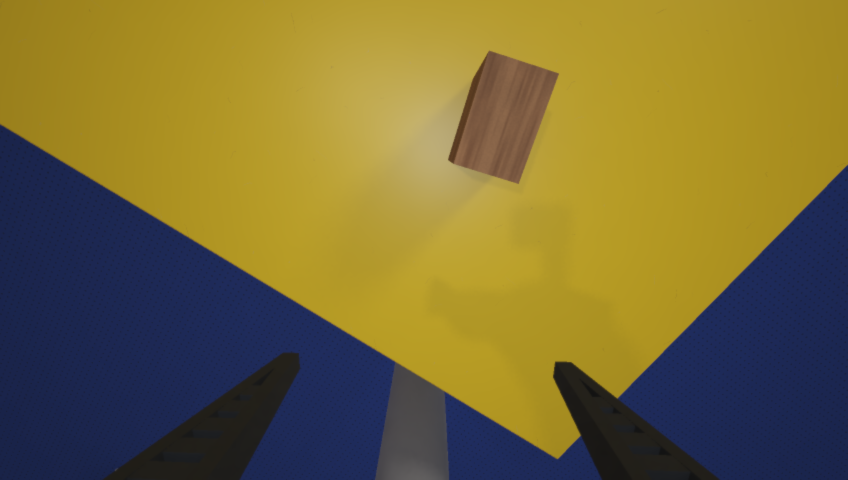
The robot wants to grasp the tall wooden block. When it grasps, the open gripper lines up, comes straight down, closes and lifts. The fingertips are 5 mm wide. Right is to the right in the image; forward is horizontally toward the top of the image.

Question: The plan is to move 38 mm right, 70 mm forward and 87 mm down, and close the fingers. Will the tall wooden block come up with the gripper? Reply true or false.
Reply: false

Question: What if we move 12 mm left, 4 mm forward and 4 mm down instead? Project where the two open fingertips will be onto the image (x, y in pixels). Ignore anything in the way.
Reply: (260, 338) and (504, 346)

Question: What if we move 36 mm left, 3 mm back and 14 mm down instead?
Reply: (197, 342) and (415, 349)

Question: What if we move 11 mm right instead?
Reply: (341, 361) and (596, 369)

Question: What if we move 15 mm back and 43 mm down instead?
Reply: (343, 331) and (512, 336)
